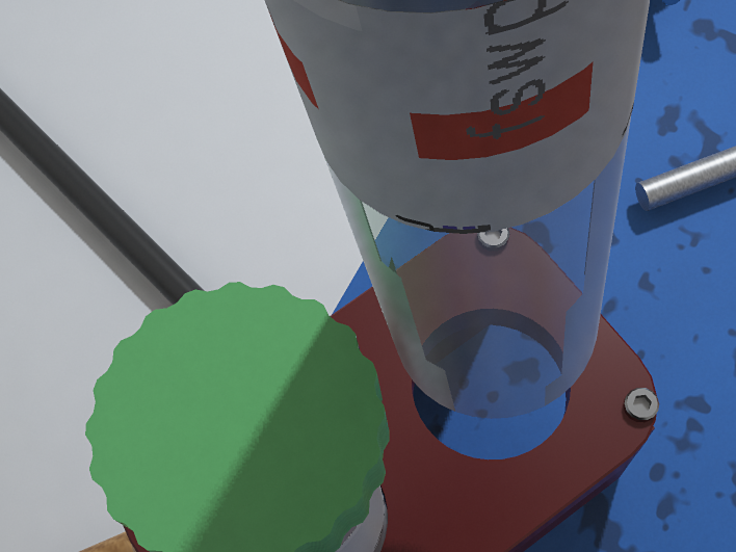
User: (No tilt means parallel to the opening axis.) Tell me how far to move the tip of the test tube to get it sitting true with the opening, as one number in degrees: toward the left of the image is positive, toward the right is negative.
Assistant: 5°
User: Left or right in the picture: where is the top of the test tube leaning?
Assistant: Left
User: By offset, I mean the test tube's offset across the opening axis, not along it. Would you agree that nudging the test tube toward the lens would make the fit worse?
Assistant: Yes
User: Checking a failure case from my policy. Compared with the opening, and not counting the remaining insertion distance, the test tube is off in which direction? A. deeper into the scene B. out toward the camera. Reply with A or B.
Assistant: B
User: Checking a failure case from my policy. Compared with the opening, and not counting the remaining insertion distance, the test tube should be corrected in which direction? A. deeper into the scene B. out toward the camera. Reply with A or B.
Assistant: A
